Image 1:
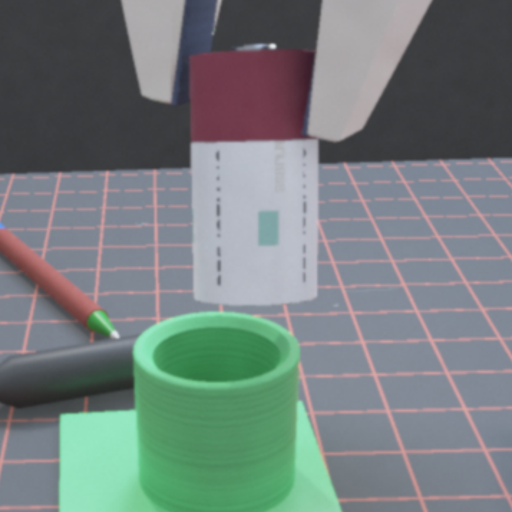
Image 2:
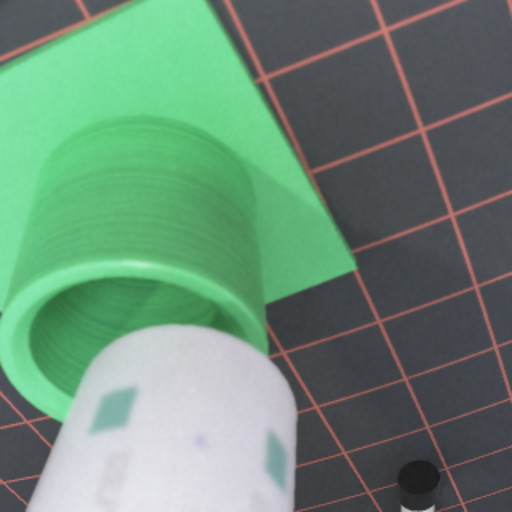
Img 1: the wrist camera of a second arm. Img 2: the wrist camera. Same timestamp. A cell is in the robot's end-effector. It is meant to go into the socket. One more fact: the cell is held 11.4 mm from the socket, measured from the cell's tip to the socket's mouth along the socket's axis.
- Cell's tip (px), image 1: (255,297)
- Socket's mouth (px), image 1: (216,347)
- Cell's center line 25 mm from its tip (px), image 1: (254,178)
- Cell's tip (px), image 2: (186,414)
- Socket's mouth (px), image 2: (131,362)
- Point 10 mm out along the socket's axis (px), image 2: (126,422)
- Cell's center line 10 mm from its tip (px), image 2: (174,467)
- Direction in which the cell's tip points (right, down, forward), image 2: [0.12, -0.22, 0.97]
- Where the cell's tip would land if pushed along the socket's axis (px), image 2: (188,345)
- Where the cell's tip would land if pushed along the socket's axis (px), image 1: (254,345)
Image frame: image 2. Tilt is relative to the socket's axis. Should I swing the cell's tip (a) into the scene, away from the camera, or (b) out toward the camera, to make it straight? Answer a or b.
b
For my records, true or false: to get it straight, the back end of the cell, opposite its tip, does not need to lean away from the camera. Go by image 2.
False
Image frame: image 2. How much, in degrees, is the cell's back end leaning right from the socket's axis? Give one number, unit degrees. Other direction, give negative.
-7.5
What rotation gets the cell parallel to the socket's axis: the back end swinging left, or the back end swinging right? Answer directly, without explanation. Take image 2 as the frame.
Right
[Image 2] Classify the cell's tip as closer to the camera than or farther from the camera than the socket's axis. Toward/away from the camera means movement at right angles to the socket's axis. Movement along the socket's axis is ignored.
Closer
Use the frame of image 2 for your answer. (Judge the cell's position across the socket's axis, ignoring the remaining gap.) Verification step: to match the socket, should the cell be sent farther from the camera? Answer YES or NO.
YES
